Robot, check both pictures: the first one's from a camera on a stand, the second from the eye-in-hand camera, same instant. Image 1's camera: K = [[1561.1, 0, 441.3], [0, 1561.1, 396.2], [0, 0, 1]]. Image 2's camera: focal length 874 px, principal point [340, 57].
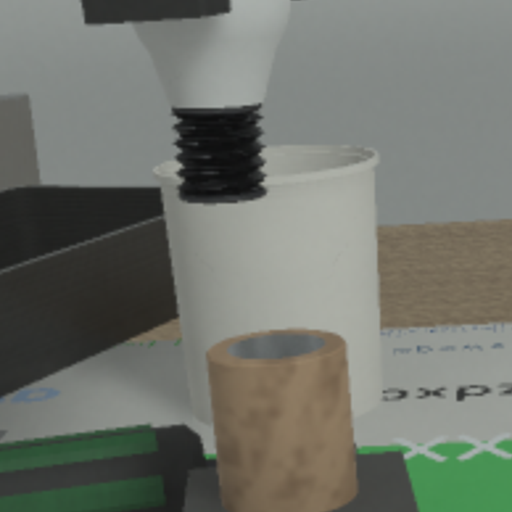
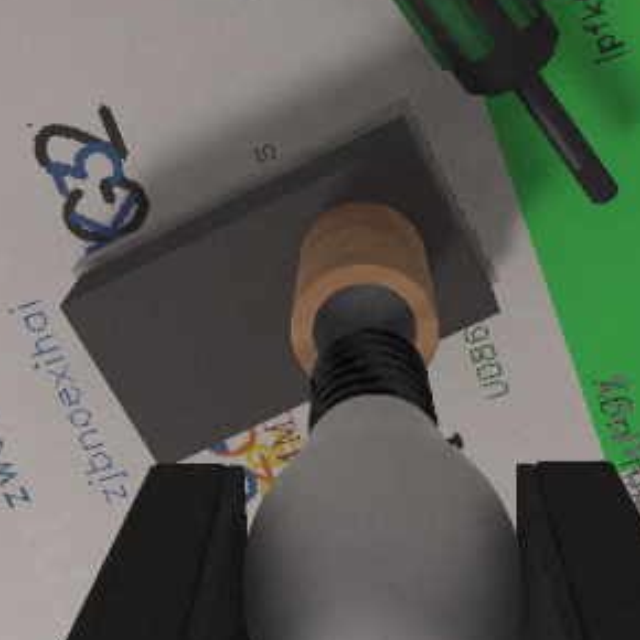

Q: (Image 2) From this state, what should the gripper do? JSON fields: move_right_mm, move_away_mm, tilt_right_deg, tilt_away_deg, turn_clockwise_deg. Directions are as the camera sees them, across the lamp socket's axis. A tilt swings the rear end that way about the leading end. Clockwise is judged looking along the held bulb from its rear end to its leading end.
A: {"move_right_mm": -0.4, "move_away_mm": 8.3, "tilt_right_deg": -1, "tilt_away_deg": -1, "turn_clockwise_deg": 0}
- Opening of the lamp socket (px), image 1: [276, 346]
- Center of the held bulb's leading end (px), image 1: [222, 197]
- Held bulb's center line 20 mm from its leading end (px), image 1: [215, 86]
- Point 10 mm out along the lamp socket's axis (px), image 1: [271, 293]
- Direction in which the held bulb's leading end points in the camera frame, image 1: [0.03, 0.96, 0.28]
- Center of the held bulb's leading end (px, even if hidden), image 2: [369, 377]
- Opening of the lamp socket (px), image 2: [365, 332]
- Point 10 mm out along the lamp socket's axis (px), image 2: [366, 362]
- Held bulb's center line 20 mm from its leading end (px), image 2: [375, 472]
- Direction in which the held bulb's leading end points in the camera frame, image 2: [0.00, -0.22, 0.98]
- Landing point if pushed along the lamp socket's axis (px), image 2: [366, 288]
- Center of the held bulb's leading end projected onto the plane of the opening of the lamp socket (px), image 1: [237, 344]

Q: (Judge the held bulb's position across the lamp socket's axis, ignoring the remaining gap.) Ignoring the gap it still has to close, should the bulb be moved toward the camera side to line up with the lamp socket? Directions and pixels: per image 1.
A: Yes
